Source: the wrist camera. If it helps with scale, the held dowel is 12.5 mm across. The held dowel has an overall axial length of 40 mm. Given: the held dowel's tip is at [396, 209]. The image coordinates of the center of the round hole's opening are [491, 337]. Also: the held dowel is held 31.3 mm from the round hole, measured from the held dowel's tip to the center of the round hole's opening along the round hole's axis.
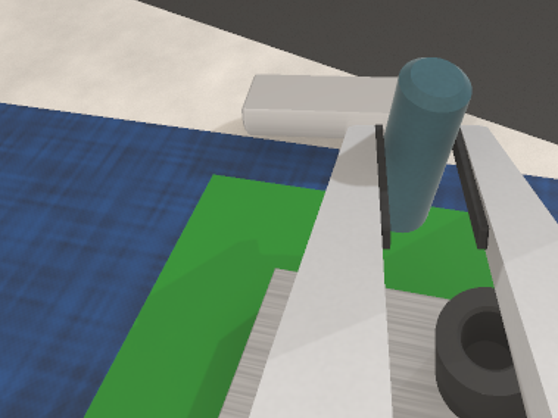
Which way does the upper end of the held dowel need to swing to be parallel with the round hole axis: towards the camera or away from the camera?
Away
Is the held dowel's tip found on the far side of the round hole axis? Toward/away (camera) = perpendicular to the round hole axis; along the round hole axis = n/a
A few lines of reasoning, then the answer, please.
Tip at [396, 209], round hole at [491, 337]
Gap along the axis ≈ 31.3 mm
Pushed straight in, it lands at [401, 295]
Its miss has a component of 35.9 px away from the camera
Scale that way ≈ 4.13 px/mm
Offset = 35.9 / 4.13 = 8.7 mm
=> Yes
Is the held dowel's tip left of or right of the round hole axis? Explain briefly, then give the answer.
Tip at [396, 209], round hole at [491, 337]
Gap along the axis ≈ 31.3 mm
Pushed straight in, it lands at [401, 295]
Its miss has a component of 90.3 px left
Scale that way ≈ 4.44 px/mm
Offset = 90.3 / 4.44 = 20.3 mm
=> Left
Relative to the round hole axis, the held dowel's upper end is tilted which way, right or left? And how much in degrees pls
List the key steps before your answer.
Tip at [396, 209]
30 mm back along its center line: [425, 117]
If it were straight, that would be at [390, 103]
The difference has a component of 35.2 px right
At about 5.61 px/mm, that's 35.2 / 5.61 = 6.3 mm
Its upper end leans asin(6.3 / 30) = 12° that way, so its tip points left
=> 12 deg right
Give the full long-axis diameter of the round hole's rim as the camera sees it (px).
64
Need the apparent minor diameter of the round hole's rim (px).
56
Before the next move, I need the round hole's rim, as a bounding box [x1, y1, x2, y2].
[460, 309, 522, 368]
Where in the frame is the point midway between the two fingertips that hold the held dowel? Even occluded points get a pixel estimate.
[416, 132]
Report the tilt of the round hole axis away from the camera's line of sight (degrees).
29
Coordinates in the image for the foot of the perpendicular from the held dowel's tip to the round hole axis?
[499, 251]
